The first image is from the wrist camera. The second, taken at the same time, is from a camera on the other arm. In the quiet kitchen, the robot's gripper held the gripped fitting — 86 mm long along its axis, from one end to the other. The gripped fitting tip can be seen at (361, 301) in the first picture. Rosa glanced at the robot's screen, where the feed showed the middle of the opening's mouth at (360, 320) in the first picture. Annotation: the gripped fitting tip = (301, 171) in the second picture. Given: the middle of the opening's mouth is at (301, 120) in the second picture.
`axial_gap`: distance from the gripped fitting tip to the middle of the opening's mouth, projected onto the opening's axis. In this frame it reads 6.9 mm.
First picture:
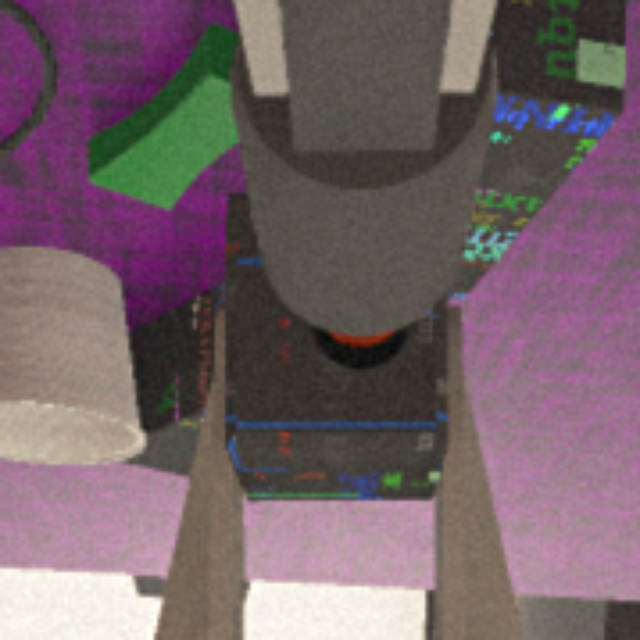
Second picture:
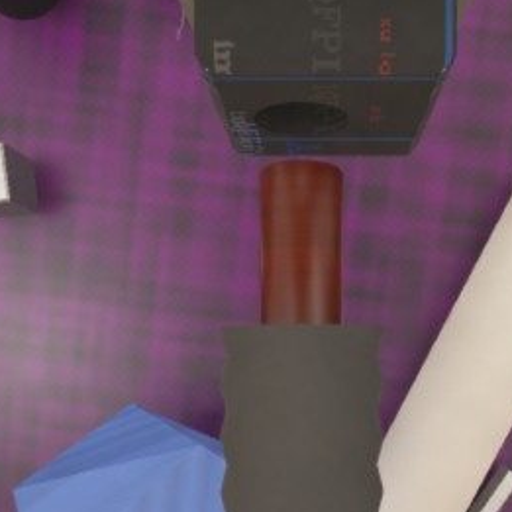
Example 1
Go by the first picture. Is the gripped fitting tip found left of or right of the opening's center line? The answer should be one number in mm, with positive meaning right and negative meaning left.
0.0
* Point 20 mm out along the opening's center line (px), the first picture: (361, 260)
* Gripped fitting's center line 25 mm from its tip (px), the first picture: (362, 217)
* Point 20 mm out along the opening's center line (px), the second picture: (301, 268)
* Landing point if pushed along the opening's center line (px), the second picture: (301, 120)
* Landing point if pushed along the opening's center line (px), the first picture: (360, 320)
